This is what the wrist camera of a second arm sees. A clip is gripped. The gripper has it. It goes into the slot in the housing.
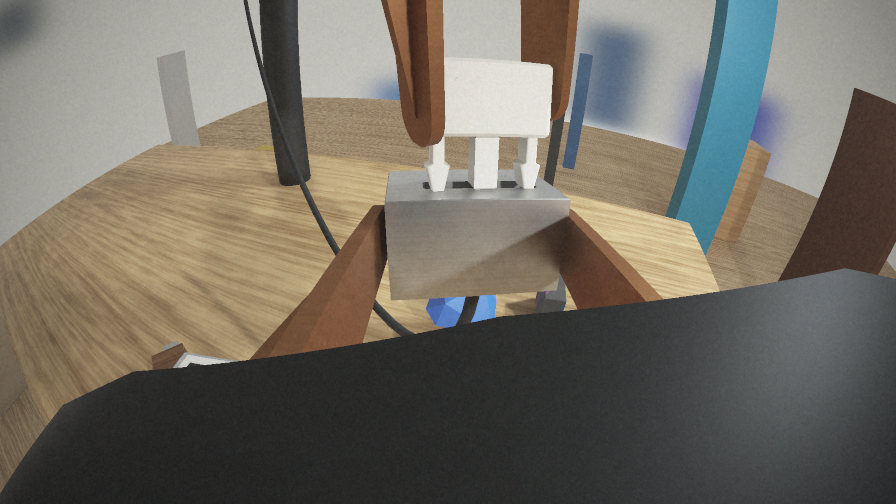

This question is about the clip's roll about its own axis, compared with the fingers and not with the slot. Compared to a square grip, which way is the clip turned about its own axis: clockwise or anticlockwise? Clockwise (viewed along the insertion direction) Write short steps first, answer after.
Across its leading end, its midline runs from x=430, y=187 to x=529, y=185
Square in the fingers, that would run from x=435, y=192 to x=521, y=181
So it's rolled about 19° clockwise
Answer: clockwise
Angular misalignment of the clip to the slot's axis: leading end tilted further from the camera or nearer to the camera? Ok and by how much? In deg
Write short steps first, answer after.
If it were straight, the clip would be seen about 75° from end-on
It's seen about 75° from end-on
Its back end leans 75 - 75 = 0°
Answer: 0°
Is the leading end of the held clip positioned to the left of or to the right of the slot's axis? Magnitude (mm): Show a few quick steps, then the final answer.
Leading end at x=481, y=186, slot at x=479, y=184
Gap along the axis ≈ 0.2 mm
Pushed straight in, it lands at x=481, y=186
Its miss has a component of 2.2 px to the right
Scale that way ≈ 3.2 px/mm
Offset = 2.2 / 3.2 = 0.7 mm
Answer: right, 0.7 mm
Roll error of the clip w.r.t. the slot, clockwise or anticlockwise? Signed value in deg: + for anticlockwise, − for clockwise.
3
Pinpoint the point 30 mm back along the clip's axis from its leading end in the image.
x=485, y=88
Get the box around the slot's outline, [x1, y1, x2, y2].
[421, 181, 538, 189]
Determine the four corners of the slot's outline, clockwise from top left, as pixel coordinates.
x=421, y=182, x=529, y=181, x=538, y=187, x=423, y=189
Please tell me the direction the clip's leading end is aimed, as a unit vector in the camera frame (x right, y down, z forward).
[-0.01, 0.90, 0.44]
